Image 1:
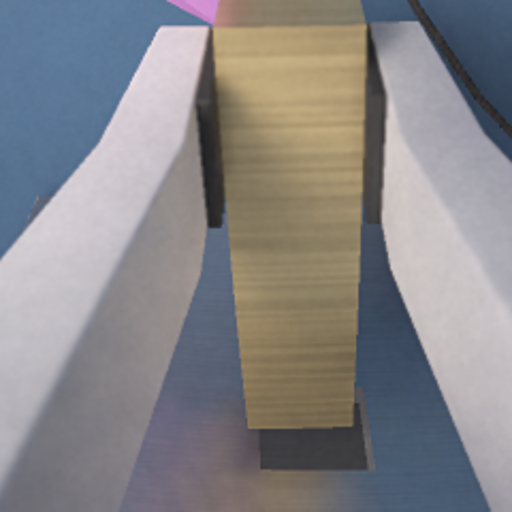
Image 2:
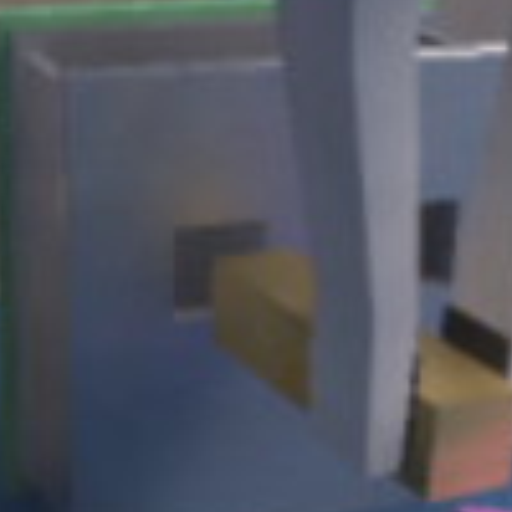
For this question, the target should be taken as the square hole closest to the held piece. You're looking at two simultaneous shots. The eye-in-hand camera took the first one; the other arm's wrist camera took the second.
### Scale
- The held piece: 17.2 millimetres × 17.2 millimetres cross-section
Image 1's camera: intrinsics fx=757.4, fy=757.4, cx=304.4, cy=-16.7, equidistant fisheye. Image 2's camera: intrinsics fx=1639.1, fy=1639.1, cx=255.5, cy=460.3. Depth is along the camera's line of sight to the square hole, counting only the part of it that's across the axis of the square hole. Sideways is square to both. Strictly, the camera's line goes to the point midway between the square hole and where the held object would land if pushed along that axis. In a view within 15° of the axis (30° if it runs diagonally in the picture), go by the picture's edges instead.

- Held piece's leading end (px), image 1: [299, 389]
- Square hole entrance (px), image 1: [314, 426]
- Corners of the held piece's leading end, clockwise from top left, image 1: [250, 355], [345, 352], [352, 426], [248, 429]
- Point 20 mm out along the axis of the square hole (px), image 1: [329, 355]
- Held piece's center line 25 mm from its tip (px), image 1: [296, 289]
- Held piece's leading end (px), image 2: [249, 294]
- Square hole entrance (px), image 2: [219, 270]
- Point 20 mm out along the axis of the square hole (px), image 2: [260, 307]
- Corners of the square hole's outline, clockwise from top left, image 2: [175, 228], [266, 219], [262, 310], [173, 321]
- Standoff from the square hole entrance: 7.4 mm
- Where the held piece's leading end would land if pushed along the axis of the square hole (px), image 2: [235, 281]
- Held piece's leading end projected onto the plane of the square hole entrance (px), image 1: [294, 414]
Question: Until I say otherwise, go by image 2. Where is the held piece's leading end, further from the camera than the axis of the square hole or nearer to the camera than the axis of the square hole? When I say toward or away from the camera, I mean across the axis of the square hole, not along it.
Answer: Further
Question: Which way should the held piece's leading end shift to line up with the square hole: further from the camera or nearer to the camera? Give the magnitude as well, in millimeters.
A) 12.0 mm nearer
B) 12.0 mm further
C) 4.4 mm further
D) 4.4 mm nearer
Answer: D
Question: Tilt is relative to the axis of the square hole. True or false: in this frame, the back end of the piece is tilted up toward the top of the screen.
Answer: True
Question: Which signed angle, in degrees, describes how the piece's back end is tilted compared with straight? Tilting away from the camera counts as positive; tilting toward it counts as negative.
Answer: +5.0°
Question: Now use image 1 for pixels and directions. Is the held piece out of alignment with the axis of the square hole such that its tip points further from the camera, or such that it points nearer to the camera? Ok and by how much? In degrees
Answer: Further, 1.3 degrees
